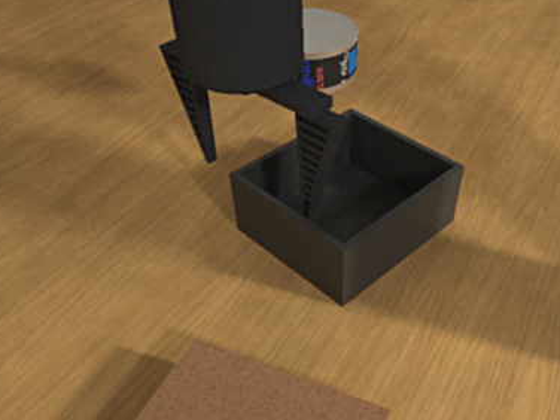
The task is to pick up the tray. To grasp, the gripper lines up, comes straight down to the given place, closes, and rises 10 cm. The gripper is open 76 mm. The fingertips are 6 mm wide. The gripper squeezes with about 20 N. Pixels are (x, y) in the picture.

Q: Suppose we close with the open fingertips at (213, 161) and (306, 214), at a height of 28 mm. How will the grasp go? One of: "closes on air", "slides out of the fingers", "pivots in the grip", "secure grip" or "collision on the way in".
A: secure grip
